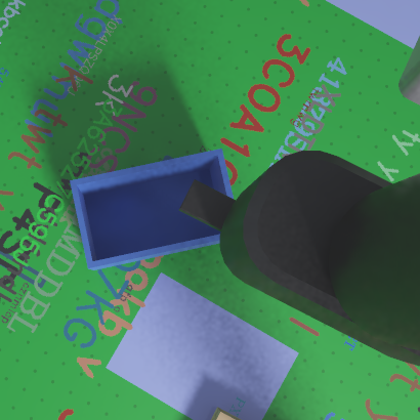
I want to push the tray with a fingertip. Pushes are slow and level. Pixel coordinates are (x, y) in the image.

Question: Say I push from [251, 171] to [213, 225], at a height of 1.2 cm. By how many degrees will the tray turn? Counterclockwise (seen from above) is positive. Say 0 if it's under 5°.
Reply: -18

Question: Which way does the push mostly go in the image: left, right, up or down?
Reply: down
